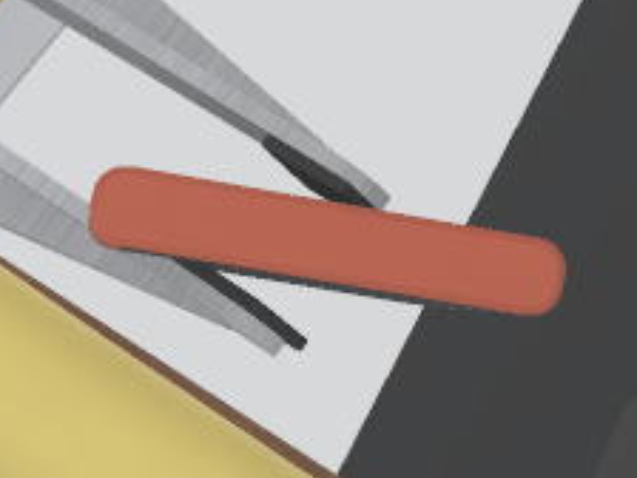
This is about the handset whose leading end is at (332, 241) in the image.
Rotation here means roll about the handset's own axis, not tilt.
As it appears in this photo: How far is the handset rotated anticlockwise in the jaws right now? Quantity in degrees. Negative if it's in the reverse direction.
26
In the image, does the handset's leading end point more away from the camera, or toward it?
toward
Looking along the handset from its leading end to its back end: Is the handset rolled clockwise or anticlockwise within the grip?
anticlockwise
